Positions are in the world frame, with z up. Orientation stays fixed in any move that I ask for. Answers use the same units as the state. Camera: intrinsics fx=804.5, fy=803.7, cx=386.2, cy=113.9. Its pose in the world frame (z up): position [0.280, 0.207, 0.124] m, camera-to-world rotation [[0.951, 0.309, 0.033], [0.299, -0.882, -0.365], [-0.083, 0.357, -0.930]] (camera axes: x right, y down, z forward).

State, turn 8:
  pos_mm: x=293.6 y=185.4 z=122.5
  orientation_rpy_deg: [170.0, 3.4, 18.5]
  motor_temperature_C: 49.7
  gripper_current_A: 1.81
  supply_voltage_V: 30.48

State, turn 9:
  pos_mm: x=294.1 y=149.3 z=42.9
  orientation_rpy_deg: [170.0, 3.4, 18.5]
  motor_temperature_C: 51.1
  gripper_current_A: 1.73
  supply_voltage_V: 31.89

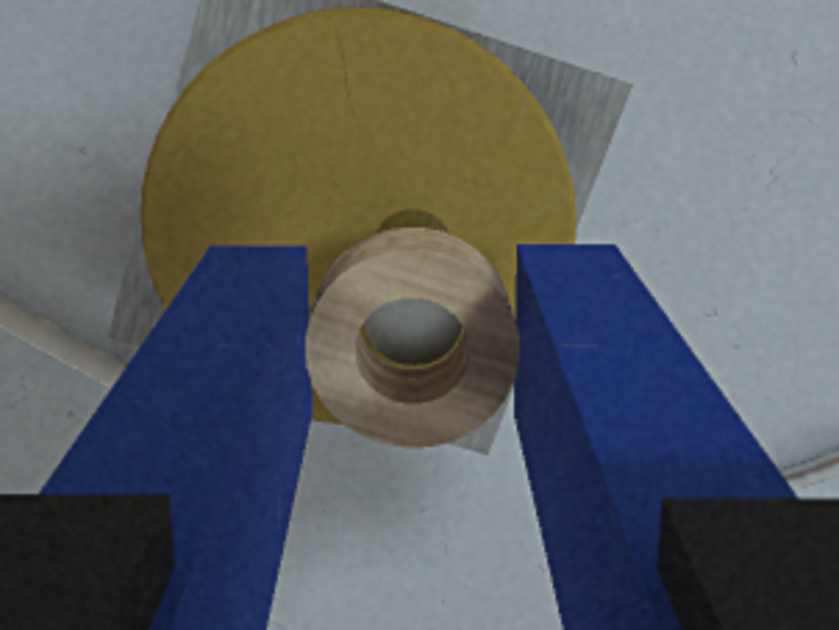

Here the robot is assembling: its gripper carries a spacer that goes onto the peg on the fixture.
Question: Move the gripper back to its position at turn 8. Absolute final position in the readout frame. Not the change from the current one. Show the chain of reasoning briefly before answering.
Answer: Now at x=294.1 y=149.3 z=42.9
Move by x=-0.5 y=36.1 z=79.6
x: 294.1 - 0.5 = 293.6
y: 149.3 + 36.1 = 185.4
z: 42.9 + 79.6 = 122.5
So: x=293.6 y=185.4 z=122.5
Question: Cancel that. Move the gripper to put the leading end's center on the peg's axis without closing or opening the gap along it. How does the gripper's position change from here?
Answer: x=0.1 y=0.1 z=0.0
